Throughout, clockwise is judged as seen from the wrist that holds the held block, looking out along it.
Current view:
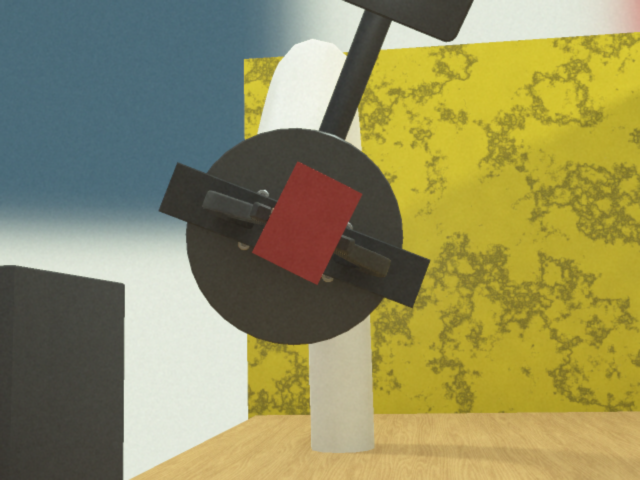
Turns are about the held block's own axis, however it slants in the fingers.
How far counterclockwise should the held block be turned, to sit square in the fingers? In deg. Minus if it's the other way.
-5
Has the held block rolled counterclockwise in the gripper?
Yes
